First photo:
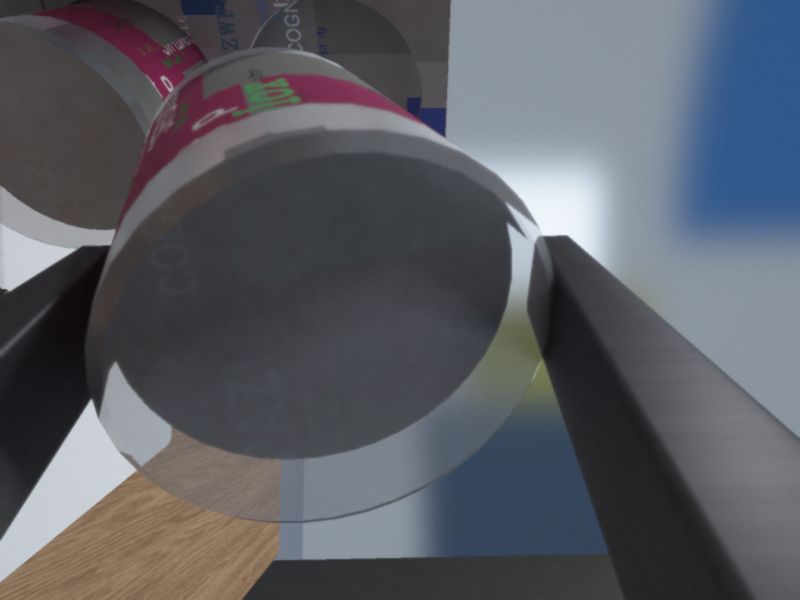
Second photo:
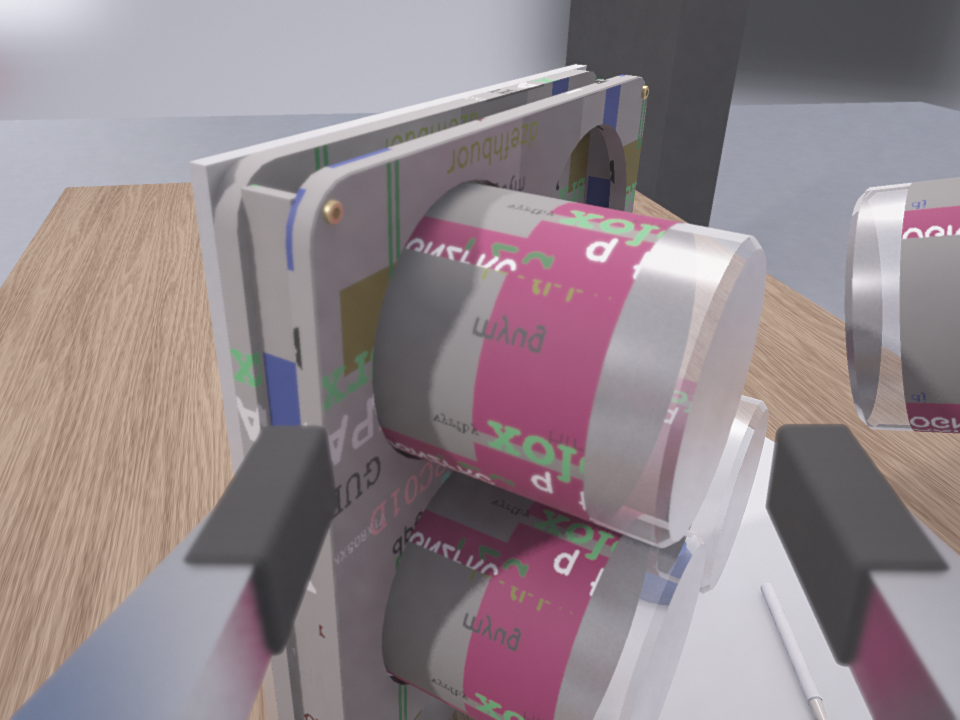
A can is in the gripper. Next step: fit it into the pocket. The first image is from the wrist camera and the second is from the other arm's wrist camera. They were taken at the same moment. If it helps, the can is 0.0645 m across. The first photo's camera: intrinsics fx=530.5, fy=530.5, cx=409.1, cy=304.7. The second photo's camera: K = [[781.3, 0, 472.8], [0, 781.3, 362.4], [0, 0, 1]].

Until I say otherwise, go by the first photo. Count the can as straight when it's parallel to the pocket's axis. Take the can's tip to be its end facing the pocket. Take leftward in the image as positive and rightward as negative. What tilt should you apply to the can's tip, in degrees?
-17°
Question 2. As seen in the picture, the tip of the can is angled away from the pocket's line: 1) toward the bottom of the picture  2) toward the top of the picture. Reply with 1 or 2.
1
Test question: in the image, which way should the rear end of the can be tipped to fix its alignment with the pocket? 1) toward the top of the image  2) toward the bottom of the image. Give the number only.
2
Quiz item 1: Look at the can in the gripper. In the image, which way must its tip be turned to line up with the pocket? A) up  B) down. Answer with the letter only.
A
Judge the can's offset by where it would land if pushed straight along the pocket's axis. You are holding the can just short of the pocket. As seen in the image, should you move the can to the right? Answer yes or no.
Yes
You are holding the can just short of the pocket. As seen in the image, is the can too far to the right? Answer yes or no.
No
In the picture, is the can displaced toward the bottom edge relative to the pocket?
Yes
